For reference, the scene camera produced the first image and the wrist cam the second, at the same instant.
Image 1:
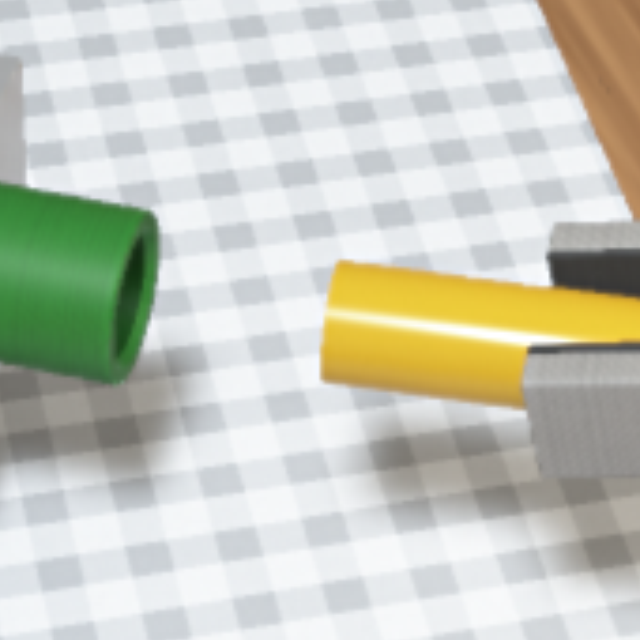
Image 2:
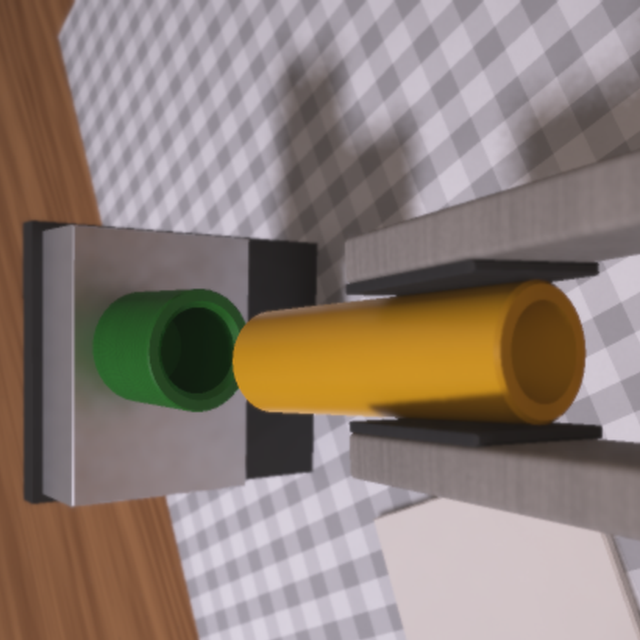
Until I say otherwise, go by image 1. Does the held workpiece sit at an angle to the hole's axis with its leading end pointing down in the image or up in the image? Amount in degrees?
Down, 3°
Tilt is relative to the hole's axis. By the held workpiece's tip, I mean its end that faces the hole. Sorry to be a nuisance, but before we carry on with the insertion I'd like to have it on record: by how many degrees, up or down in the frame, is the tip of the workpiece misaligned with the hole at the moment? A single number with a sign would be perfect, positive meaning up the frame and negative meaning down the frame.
-3°
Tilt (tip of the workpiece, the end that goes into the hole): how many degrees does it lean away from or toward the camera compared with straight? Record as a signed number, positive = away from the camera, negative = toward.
-2°
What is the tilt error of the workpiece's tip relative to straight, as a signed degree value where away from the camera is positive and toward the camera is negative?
-2°
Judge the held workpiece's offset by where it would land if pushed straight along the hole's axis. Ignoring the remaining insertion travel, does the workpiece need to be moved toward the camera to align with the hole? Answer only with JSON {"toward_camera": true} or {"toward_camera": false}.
{"toward_camera": false}
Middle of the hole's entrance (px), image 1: (135, 297)
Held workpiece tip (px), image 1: (331, 321)
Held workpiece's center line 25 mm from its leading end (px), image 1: (498, 343)
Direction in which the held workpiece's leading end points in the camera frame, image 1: [-0.99, -0.12, 0.09]
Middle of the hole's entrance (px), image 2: (201, 350)
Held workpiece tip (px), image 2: (274, 361)
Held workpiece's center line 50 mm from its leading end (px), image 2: (502, 353)
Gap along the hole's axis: 30.5 mm
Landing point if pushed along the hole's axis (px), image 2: (187, 355)
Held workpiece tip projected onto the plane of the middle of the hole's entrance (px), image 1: (133, 283)
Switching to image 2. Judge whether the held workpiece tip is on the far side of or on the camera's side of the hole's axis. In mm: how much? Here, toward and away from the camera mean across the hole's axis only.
Camera's side, 3.6 mm
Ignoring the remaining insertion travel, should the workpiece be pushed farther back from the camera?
Yes.
